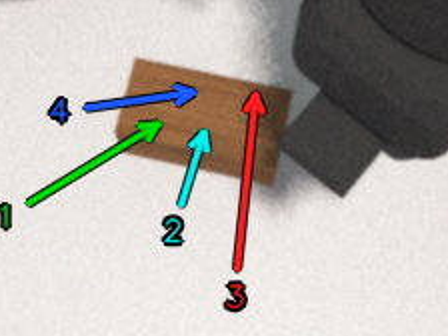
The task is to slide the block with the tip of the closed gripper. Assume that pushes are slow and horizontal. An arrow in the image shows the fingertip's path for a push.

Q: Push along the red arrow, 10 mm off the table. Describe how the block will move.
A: It slides, and turns counterclockwise by about 60° (seen from above).
